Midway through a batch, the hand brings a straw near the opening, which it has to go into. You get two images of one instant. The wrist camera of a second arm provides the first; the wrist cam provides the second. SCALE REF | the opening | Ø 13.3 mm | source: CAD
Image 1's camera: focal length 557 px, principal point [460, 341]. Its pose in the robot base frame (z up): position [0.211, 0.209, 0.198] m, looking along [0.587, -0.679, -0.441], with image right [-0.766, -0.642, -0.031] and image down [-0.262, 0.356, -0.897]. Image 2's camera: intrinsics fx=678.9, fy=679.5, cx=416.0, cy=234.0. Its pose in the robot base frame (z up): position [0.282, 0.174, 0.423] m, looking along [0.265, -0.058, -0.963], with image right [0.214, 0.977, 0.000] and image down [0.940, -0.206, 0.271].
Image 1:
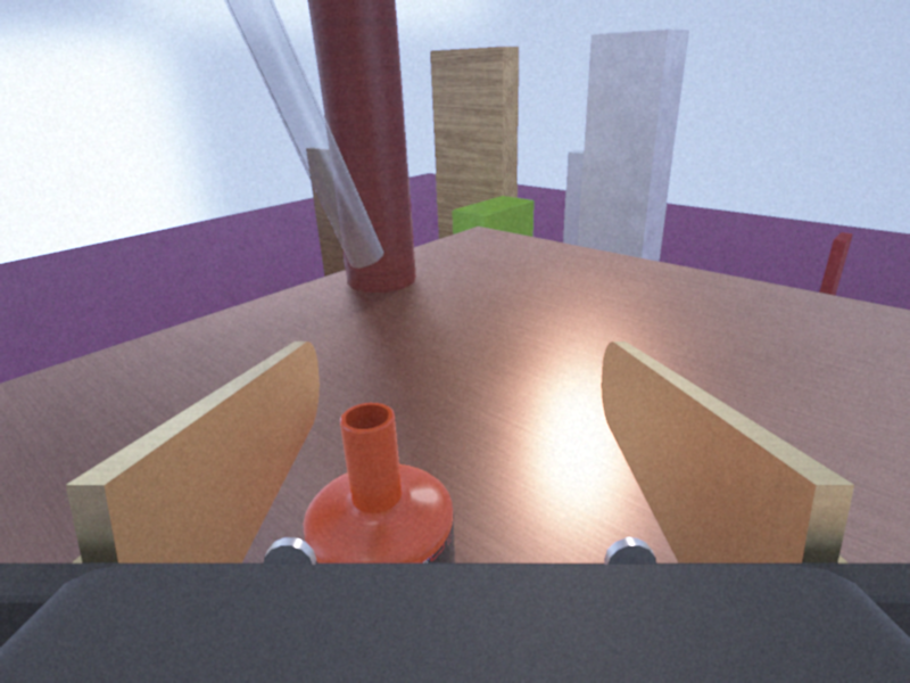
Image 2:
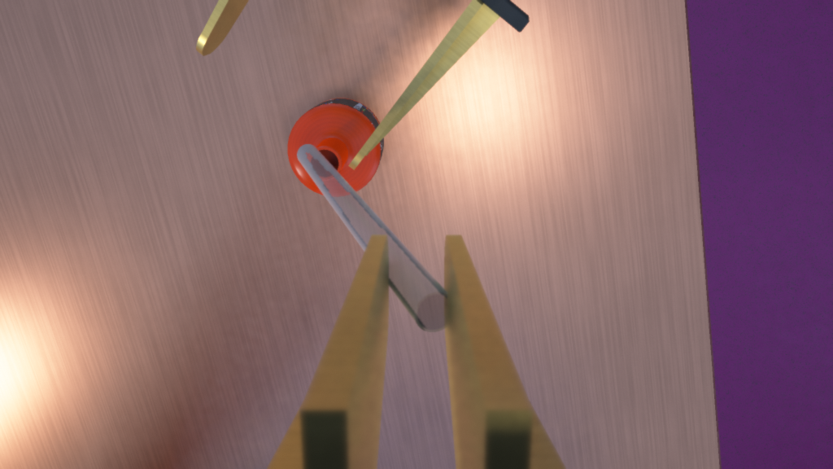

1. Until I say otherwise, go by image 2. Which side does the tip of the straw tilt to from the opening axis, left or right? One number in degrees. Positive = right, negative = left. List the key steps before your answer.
Tip at [307, 154]
50 mm back along its center line: [332, 185]
If it were straight, that would be at [284, 179]
The difference has a component of 47.1 px right
At about 3.07 px/mm, that's 47.1 / 3.07 = 15.3 mm
Its back end leans asin(15.3 / 50) = 18° that way, so its tip points left
Answer: -18

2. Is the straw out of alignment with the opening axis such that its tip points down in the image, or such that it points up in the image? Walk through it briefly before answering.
Tip at [307, 154]
50 mm back along its center line: [332, 185]
If it were straight, that would be at [284, 179]
The difference has a component of 7.7 px down in the image
At about 3.02 px/mm, that's 7.7 / 3.02 = 2.5 mm
Its back end leans asin(2.5 / 50) = 3° that way, so its tip points up in the image
Answer: Up

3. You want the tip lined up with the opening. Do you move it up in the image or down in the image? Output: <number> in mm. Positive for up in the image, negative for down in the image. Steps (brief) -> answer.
Tip at [307, 154], opening at [324, 163]
Gap along the axis ≈ 53.0 mm
Pushed straight in, it lands at [325, 136]
Its miss has a component of 26.7 px up in the image
Scale that way ≈ 2.11 px/mm
Offset = 26.7 / 2.11 = 12.7 mm
Answer: -12.7
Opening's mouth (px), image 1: [367, 416]
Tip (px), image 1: [367, 258]
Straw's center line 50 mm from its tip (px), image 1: [266, 39]
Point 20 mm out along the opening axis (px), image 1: [359, 358]
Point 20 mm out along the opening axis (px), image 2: [318, 171]
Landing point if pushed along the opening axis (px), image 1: [386, 436]

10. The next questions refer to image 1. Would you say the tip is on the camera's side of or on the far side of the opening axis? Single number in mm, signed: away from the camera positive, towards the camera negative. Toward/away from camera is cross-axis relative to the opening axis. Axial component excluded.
-11.7

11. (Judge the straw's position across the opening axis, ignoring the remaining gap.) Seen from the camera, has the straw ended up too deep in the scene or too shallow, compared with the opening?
Too shallow

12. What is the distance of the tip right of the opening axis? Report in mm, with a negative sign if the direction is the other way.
4.9

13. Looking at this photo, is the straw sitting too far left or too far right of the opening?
It's sitting too far right.

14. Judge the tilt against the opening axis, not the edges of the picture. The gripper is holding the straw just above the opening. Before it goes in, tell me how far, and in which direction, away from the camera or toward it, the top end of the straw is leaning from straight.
5 degrees, toward the camera

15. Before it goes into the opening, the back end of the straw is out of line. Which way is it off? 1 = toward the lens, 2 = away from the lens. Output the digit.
1
